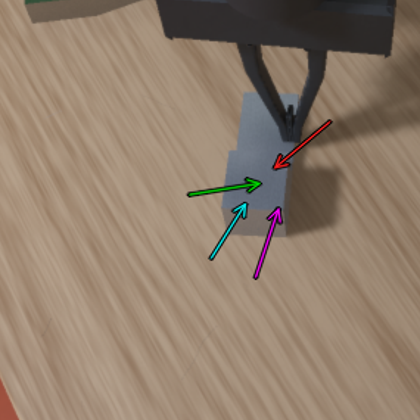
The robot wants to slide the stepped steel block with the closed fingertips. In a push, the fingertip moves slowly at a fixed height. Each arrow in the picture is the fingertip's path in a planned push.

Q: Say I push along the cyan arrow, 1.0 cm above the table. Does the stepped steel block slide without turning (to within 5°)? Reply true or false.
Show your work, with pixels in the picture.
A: The push goes from (211, 258) to (245, 204).
In the picture, it goes mostly up.
The center of mass is at (260, 176).
The push's line passes through the center of mass.
Pushing up, through the center of mass, slides it with almost no turn.
Answer: true
